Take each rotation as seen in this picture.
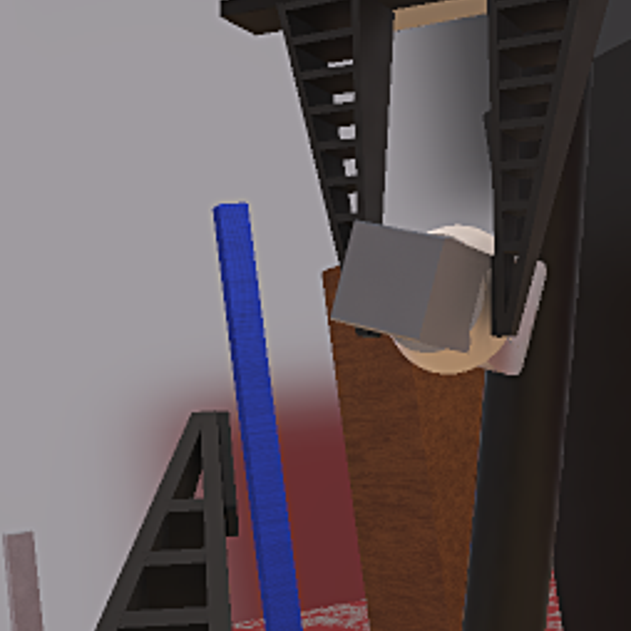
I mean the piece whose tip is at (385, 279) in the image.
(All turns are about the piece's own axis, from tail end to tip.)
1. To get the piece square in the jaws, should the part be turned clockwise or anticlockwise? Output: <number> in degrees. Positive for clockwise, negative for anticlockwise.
-14
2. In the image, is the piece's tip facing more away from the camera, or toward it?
Toward
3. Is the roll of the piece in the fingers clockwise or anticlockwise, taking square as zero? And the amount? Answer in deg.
14° clockwise
